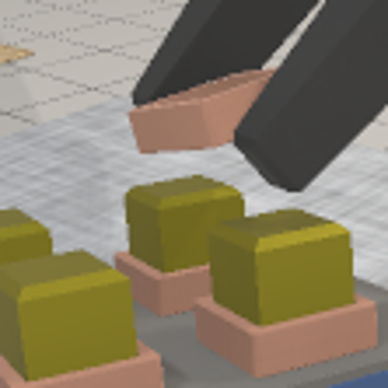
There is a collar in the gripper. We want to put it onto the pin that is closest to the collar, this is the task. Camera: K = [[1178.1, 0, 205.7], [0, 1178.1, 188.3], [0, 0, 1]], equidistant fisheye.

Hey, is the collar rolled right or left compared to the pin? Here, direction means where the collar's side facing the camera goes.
Right
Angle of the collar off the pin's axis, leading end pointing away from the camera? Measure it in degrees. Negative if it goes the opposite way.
-2
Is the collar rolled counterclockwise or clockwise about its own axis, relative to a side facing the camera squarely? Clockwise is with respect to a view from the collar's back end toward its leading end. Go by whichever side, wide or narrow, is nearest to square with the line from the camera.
Counterclockwise
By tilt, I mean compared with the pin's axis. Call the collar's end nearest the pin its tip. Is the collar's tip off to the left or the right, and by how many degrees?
The right, 11°
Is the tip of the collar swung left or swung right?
It's swung right.
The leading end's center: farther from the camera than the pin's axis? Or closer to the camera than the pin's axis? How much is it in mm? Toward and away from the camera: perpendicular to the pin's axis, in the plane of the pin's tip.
Unclear from this view: probably between 2.0 mm closer and 11.0 mm farther. A closer look or another angle would help.
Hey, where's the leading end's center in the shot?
(230, 130)
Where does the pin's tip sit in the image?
(276, 222)
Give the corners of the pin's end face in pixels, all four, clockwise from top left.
(218, 221), (293, 207), (336, 222), (258, 238)
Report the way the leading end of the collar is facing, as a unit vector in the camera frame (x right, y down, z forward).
[0.28, 0.95, 0.17]
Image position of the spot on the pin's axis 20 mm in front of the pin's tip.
(269, 123)
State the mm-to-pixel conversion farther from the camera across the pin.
1.2
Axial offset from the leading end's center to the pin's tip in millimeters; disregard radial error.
18.4 mm
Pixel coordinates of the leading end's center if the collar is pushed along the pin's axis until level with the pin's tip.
(237, 219)
